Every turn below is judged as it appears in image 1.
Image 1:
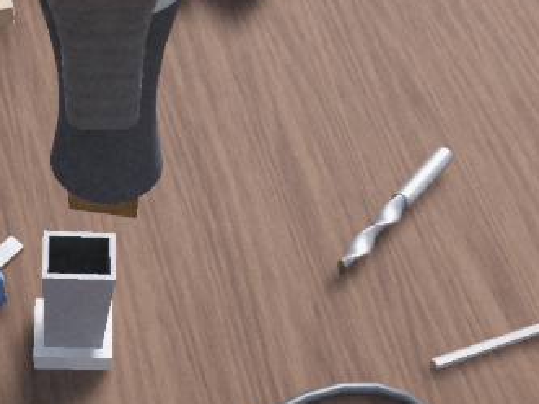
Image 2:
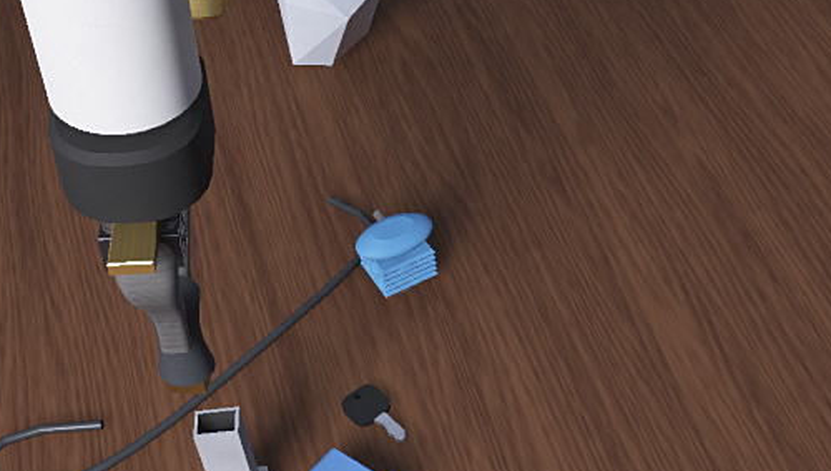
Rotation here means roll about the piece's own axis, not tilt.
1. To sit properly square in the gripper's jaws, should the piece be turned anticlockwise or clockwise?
Anticlockwise

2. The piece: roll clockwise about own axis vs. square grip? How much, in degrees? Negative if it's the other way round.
9.4
